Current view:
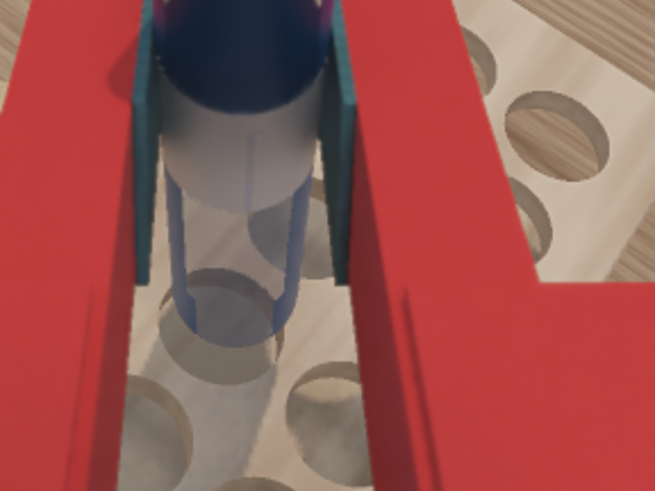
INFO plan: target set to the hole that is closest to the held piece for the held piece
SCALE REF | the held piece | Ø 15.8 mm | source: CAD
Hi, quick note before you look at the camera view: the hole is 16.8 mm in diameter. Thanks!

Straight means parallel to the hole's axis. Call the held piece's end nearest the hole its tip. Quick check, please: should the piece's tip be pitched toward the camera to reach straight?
Yes
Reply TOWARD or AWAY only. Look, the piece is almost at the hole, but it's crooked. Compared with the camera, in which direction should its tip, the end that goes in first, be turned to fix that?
TOWARD
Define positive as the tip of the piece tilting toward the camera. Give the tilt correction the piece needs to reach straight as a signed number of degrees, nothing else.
12.6
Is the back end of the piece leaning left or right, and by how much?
Left, 7.3°
